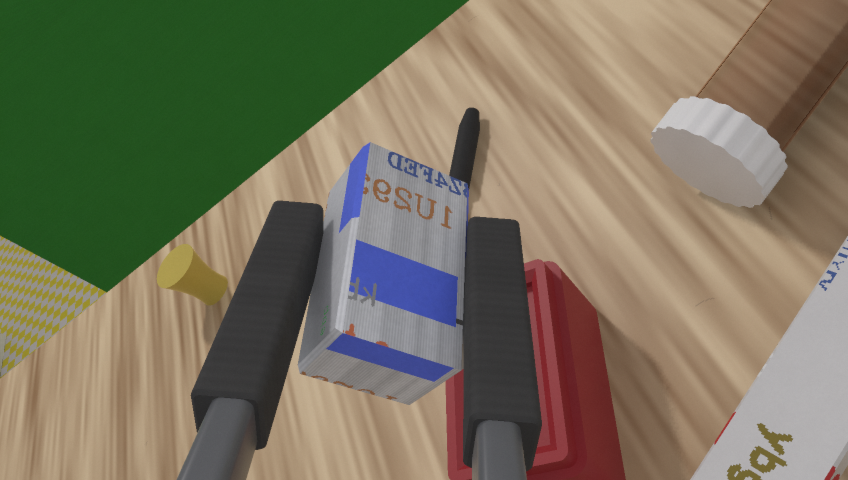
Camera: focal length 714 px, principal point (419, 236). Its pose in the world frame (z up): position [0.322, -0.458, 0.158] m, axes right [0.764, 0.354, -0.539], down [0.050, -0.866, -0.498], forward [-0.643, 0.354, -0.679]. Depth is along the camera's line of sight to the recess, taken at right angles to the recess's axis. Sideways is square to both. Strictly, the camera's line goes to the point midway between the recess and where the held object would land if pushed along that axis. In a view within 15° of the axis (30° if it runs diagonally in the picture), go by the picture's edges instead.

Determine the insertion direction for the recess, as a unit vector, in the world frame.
[0.00, 0.00, -1.00]
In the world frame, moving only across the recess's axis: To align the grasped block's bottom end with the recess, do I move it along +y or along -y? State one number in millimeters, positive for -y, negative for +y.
-1.0
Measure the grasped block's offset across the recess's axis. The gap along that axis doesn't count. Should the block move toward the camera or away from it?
away
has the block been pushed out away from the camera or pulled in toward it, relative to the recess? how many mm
pulled in toward the camera, 11.2 mm
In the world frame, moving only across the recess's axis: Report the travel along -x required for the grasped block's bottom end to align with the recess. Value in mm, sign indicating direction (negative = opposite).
11.9
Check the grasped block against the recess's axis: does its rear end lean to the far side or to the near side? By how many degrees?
22° to the far side
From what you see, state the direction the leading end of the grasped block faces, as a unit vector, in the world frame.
[0.45, 0.15, -0.88]
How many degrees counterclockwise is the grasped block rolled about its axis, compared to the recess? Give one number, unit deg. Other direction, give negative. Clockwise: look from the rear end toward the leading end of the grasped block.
-3
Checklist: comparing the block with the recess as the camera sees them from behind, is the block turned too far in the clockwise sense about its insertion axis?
Yes
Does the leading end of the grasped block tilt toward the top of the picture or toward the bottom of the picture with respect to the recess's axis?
Up
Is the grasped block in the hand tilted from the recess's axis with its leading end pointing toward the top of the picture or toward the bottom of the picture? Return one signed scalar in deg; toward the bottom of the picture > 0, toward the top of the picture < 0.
-19
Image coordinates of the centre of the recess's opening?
(498, 364)
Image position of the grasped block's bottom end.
(444, 291)
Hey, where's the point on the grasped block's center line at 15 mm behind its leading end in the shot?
(365, 263)
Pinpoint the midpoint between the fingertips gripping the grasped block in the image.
(394, 233)
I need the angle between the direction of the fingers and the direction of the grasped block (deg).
81
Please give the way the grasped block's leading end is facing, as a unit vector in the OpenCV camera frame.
[0.87, 0.34, 0.36]
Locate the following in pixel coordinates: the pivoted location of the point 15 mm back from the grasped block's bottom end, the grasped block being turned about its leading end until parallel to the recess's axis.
(394, 248)
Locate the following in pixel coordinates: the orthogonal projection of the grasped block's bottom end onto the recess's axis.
(394, 280)
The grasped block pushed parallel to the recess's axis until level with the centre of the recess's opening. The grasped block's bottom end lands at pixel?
(544, 378)
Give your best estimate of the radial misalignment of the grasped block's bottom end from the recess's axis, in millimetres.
11.9
